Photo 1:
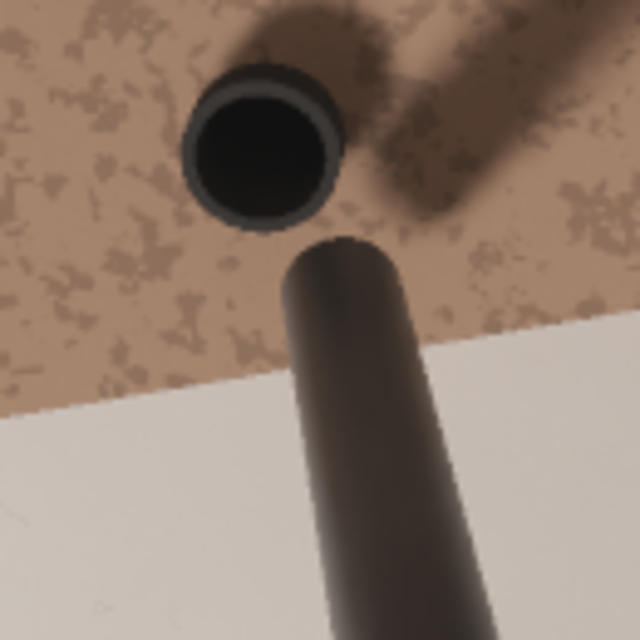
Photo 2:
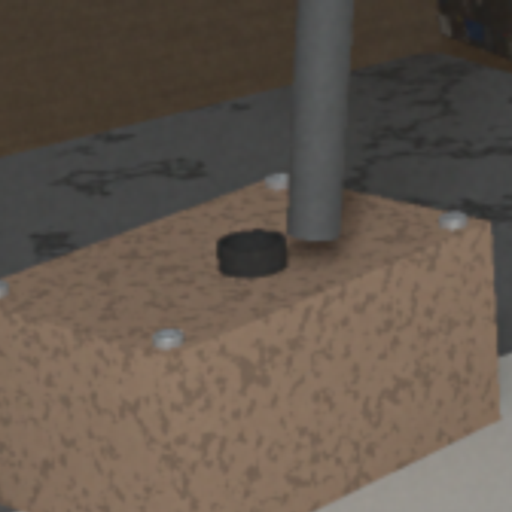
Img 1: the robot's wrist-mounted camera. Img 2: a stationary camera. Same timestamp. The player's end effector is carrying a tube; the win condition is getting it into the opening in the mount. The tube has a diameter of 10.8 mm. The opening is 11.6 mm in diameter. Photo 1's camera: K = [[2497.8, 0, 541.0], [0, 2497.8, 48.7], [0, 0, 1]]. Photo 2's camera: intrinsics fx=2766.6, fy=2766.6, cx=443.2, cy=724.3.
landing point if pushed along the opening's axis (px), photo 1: (343, 283)
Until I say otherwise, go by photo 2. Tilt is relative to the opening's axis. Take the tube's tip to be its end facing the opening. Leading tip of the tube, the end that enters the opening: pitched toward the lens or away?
Toward the lens
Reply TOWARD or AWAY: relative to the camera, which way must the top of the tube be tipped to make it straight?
TOWARD
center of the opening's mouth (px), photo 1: (260, 157)
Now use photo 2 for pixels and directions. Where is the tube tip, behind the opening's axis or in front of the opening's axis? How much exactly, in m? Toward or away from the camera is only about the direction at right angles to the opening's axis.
in front, 0.0061 m
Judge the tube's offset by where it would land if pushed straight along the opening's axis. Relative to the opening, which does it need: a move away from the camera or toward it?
away
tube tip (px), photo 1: (341, 293)
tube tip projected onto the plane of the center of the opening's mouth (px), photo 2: (314, 245)
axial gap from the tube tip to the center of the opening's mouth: 0.0023 m
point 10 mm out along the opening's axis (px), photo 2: (246, 192)
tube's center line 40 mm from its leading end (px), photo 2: (324, 28)
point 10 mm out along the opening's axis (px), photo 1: (247, 197)
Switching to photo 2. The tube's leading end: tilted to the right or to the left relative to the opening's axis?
left
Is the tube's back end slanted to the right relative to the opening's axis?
yes
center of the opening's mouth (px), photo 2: (250, 240)
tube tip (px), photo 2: (313, 234)
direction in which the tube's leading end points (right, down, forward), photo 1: [-0.16, -0.29, 0.94]
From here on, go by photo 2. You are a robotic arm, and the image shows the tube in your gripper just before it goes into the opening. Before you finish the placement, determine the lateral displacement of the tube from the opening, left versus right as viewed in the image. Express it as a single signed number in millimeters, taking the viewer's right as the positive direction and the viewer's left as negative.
+12.4 mm
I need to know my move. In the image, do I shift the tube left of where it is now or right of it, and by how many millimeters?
Left of it, 12.4 mm
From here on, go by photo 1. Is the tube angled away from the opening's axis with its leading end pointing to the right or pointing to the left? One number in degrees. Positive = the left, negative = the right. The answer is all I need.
9
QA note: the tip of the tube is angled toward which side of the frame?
Left
